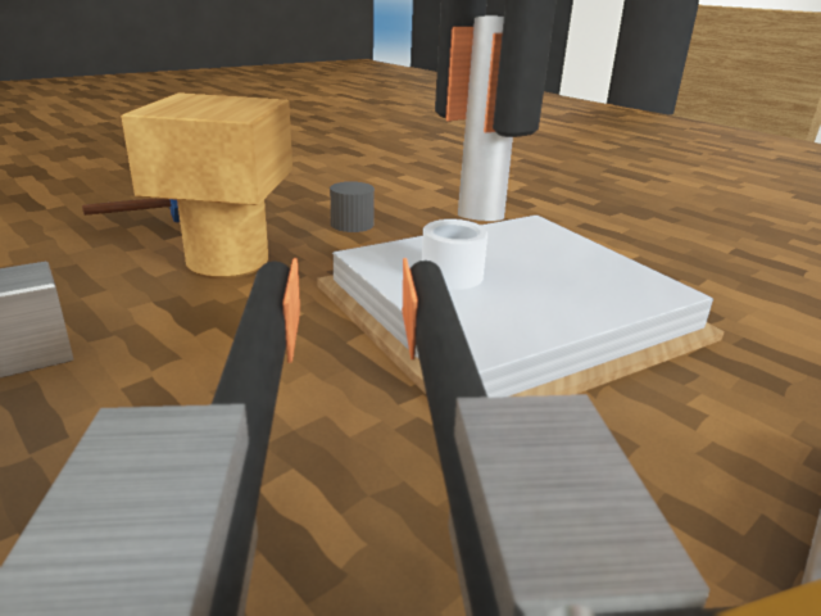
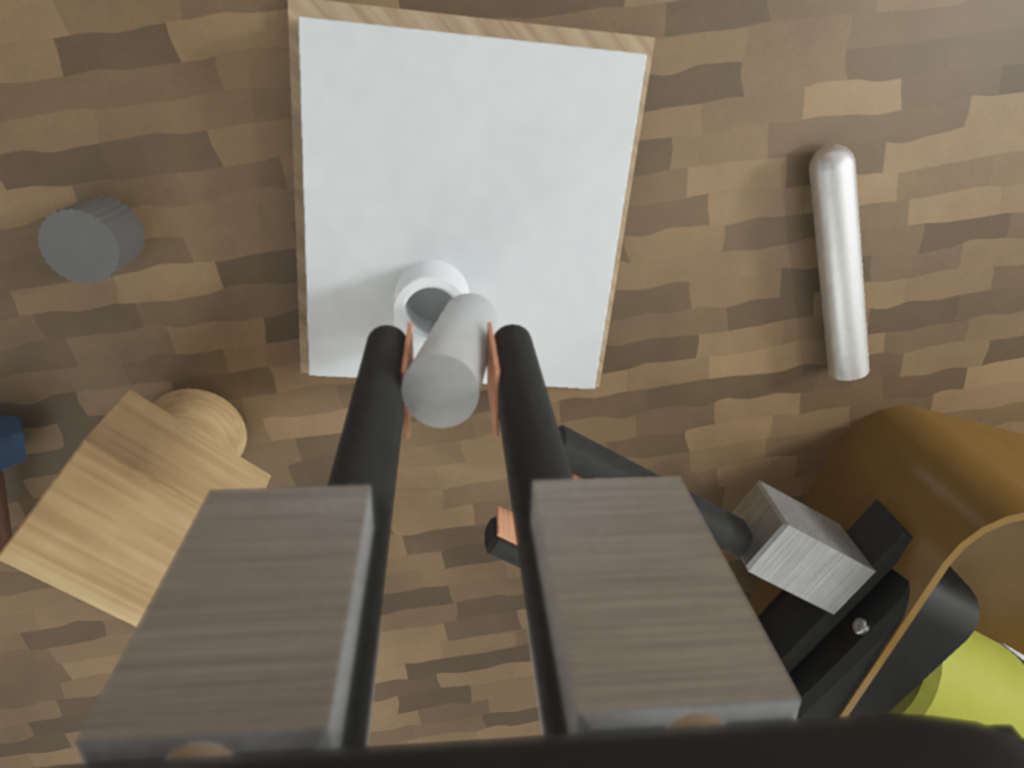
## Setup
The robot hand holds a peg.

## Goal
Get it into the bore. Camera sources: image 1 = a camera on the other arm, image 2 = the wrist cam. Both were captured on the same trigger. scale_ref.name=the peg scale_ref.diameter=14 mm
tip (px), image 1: (480, 216)
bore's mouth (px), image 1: (455, 230)
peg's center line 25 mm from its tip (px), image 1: (489, 130)
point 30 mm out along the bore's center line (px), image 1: (463, 135)
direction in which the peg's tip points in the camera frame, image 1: [-0.06, 0.95, 0.31]
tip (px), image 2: (469, 319)
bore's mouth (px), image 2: (431, 314)
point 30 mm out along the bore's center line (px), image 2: (428, 360)
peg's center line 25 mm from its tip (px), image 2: (458, 347)
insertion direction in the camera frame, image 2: [-0.09, -0.42, 0.90]
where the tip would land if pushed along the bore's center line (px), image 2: (469, 309)
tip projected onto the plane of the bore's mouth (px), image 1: (478, 239)
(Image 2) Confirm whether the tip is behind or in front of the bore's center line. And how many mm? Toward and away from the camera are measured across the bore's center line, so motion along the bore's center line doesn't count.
1.2 mm in front
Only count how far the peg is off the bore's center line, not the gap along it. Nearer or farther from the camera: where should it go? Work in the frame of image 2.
farther
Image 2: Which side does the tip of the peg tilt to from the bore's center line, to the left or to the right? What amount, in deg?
7 degrees right
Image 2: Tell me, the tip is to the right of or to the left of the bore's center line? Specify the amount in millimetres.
9.8 mm right
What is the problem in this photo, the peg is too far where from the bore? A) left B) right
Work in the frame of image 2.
B
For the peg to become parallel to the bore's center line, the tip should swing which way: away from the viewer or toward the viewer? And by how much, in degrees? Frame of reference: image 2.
7 degrees toward
